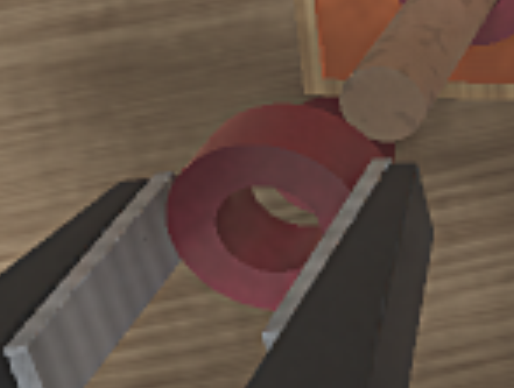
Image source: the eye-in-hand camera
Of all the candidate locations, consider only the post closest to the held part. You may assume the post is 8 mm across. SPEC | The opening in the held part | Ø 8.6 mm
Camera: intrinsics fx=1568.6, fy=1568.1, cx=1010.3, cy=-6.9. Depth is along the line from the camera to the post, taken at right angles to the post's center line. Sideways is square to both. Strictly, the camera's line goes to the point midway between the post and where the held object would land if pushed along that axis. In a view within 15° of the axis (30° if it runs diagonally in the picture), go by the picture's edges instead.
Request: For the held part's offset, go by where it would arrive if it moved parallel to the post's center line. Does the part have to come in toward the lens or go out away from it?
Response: in
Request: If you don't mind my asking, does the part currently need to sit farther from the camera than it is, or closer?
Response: closer
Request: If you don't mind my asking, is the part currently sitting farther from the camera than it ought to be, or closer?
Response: farther
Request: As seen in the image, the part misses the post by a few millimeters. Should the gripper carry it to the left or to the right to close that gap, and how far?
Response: To the right, 2 mm
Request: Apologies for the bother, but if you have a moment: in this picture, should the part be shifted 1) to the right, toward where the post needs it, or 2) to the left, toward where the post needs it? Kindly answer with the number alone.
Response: 1
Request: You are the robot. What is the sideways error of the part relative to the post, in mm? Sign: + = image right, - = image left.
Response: -2 mm
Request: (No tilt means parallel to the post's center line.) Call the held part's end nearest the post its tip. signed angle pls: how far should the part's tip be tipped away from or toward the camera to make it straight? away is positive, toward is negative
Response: +4°
